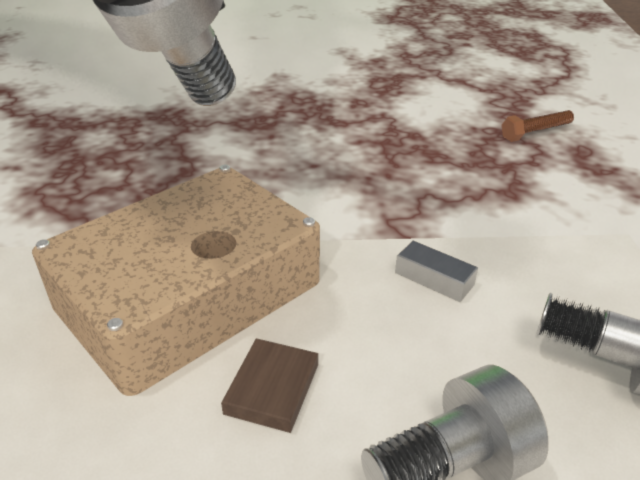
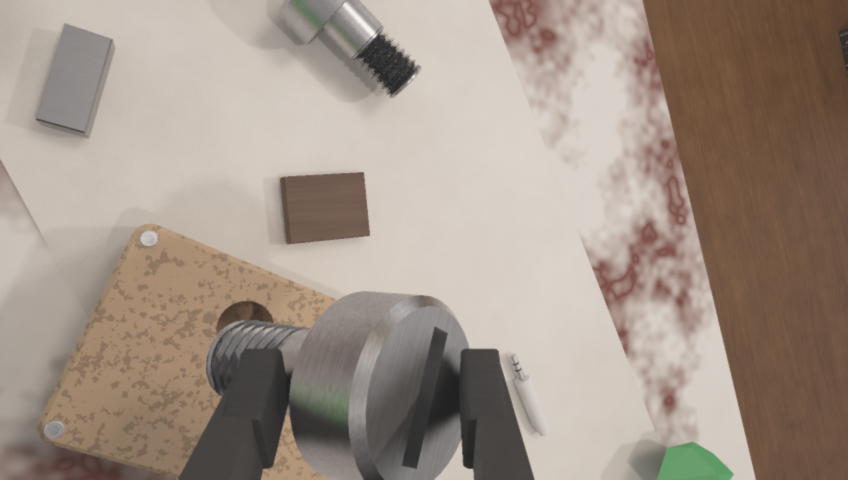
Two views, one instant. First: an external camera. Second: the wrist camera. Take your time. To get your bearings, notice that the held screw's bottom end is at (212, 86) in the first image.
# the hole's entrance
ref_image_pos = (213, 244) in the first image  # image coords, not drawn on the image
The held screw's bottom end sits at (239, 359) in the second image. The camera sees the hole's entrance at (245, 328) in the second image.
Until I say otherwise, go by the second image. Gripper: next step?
Swing the held screw's back end 30° to the left, pivoting on its leading end. Move the held screw 9.7 mm to the right and 2.3 mm toward the bottom of the picture. Then push it straight in.
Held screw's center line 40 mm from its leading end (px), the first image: (168, 7)
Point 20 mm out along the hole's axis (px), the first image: (208, 207)
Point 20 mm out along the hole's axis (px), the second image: (252, 336)
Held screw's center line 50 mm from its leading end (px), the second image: (396, 390)
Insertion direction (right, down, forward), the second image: [-0.40, 0.01, 0.92]
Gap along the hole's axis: 70.6 mm
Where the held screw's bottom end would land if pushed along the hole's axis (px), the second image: (217, 323)
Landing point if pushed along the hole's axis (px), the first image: (229, 233)
